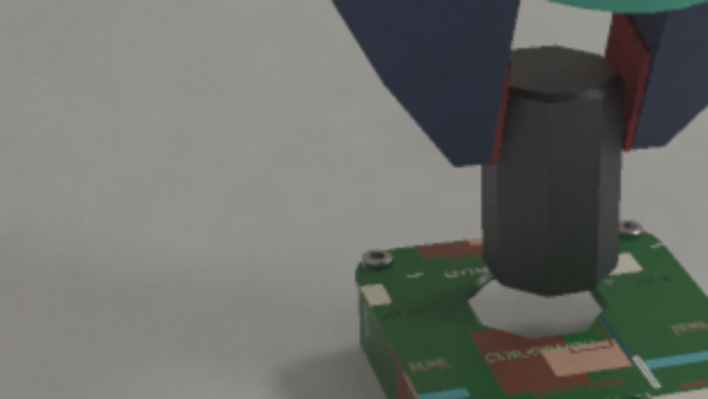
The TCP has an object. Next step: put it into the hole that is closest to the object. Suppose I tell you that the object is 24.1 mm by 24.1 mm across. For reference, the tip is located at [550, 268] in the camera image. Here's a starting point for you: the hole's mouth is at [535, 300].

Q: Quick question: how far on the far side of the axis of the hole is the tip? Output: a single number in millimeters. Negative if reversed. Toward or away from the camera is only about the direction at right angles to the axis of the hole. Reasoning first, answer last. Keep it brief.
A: Tip at [550, 268], hole at [535, 300]
Gap along the axis ≈ 6.8 mm
Pushed straight in, it lands at [548, 298]
Its miss has a component of 2.3 px away from the camera
Scale that way ≈ 2.56 px/mm
Offset = 2.3 / 2.56 = 0.9 mm
Answer: 0.9
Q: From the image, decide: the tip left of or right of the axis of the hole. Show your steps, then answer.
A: Tip at [550, 268], hole at [535, 300]
Gap along the axis ≈ 6.8 mm
Pushed straight in, it lands at [548, 298]
Its miss has a component of 13.2 px right
Scale that way ≈ 5.15 px/mm
Offset = 13.2 / 5.15 = 2.6 mm
Answer: Right
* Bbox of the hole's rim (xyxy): [469, 268, 600, 334]
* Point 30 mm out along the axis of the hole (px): [540, 158]
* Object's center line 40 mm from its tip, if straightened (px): [558, 70]
